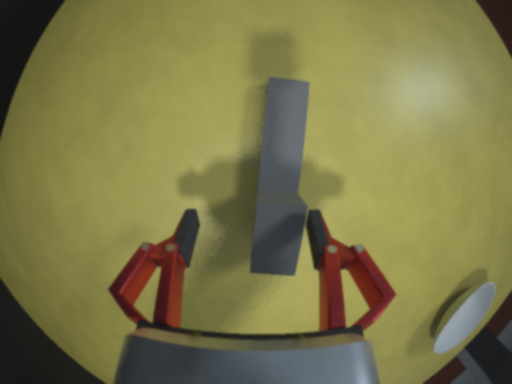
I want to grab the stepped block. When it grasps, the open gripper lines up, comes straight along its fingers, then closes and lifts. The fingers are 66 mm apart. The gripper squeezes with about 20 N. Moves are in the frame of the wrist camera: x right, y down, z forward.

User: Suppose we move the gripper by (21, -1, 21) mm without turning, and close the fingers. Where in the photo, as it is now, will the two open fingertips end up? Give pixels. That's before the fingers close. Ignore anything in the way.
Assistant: (236, 212) and (328, 212)

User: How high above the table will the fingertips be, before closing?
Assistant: 36 mm

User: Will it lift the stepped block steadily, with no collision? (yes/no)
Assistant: yes
